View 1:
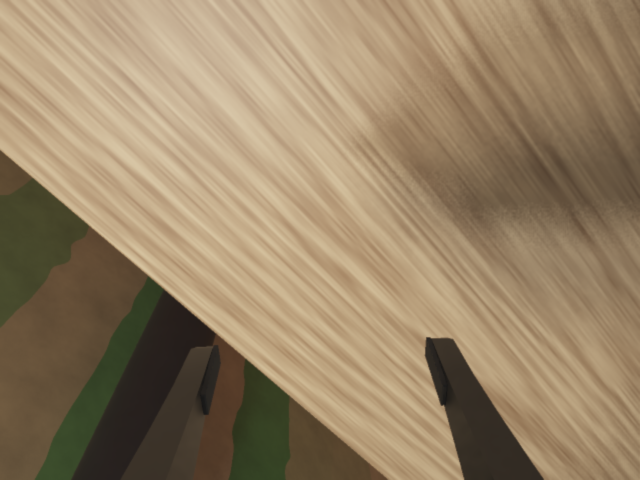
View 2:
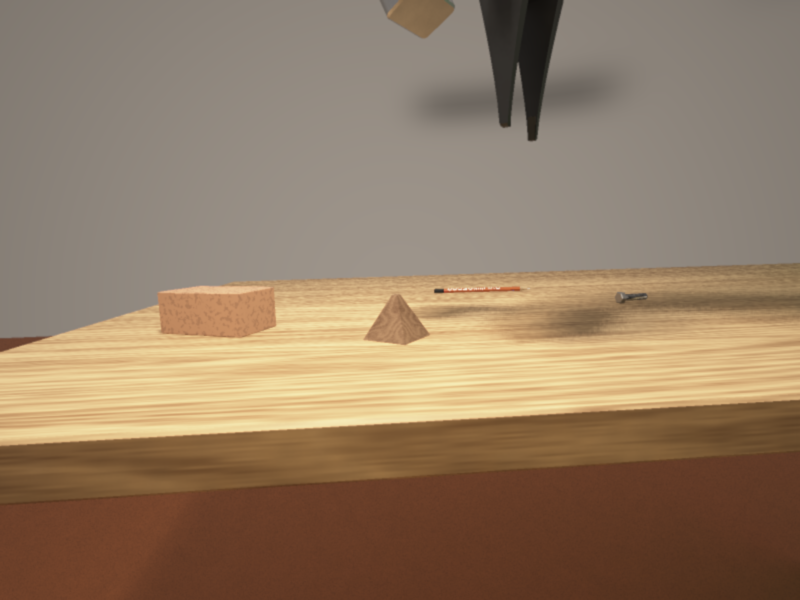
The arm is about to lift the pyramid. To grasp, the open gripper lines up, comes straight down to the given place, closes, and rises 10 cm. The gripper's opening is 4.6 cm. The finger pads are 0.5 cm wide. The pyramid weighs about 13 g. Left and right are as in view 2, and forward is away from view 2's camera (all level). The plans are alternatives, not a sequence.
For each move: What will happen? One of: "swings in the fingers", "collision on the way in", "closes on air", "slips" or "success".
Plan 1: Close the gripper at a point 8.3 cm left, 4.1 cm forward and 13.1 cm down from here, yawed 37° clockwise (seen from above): slips
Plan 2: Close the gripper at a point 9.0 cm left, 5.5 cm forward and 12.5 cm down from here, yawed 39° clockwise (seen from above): slips
